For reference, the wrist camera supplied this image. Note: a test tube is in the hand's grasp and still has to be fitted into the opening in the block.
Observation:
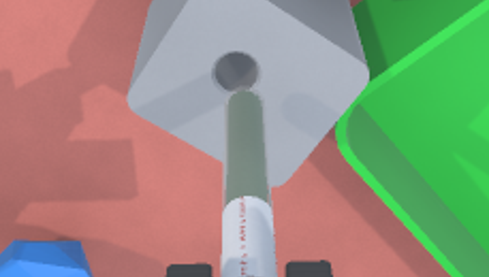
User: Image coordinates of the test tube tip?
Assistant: (244, 102)
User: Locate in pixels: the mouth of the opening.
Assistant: (236, 74)
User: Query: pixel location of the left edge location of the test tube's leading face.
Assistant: (226, 102)
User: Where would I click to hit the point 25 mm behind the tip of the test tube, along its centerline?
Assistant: (246, 164)
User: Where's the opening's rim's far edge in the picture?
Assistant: (236, 93)
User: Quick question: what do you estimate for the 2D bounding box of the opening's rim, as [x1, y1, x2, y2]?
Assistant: [214, 54, 258, 93]
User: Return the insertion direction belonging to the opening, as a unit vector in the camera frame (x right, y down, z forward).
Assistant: [-0.01, -0.59, 0.81]
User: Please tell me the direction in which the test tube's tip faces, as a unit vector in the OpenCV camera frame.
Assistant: [-0.02, -0.58, 0.81]
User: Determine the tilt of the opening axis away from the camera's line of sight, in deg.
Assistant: 26
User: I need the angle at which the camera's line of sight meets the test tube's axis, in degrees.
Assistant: 27
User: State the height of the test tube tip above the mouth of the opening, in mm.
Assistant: 14
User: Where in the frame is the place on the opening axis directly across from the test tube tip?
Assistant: (236, 103)
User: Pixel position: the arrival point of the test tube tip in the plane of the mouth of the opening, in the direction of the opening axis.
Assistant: (244, 73)
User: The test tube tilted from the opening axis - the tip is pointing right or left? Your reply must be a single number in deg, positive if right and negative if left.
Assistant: -1
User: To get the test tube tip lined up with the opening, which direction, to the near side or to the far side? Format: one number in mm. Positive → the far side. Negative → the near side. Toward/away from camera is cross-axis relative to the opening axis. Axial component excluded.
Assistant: 0
